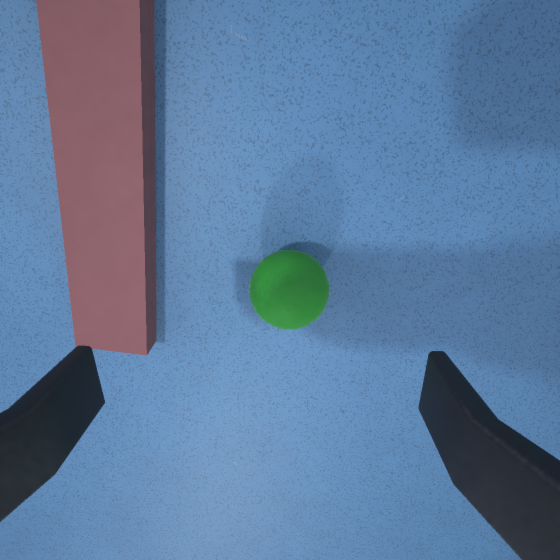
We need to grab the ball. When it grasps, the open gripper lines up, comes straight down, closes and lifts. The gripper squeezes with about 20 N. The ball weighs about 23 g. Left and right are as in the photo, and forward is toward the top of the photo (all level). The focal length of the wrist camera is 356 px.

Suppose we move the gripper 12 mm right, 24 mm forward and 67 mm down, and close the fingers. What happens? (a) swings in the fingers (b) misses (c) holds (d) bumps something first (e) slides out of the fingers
e

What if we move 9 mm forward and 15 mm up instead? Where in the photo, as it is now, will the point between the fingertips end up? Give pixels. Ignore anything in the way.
(253, 389)

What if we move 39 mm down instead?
(266, 319)

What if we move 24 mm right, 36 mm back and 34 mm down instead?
(319, 395)
